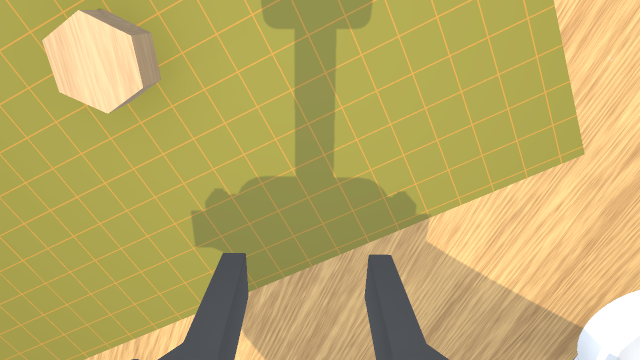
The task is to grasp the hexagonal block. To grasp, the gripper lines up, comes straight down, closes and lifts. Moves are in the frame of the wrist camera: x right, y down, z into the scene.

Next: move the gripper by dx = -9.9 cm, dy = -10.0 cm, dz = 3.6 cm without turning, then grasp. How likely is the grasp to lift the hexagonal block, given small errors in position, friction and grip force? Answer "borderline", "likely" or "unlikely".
borderline
